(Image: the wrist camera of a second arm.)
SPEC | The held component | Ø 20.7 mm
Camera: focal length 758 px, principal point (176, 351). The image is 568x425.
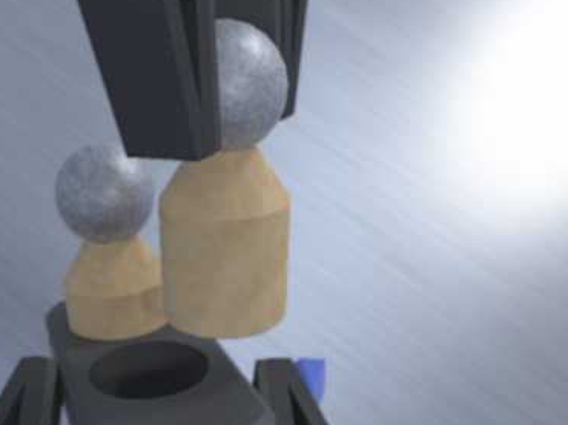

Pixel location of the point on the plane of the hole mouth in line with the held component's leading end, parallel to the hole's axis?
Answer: (227, 359)
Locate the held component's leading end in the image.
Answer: (224, 311)
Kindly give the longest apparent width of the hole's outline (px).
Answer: 121
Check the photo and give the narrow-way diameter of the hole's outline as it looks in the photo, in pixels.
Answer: 58
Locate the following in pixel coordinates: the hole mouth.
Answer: (149, 368)
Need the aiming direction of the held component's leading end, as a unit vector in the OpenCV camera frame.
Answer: [0.04, 0.87, 0.49]
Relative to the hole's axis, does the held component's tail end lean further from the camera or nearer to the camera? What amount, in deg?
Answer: 1.9 degrees nearer
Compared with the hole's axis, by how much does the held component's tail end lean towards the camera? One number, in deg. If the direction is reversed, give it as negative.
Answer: 1.9
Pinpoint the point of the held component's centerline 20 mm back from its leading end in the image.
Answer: (223, 196)
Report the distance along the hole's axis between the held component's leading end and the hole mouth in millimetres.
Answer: 9.1 mm
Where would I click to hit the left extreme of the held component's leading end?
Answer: (166, 314)
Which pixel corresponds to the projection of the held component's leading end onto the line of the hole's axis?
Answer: (143, 320)
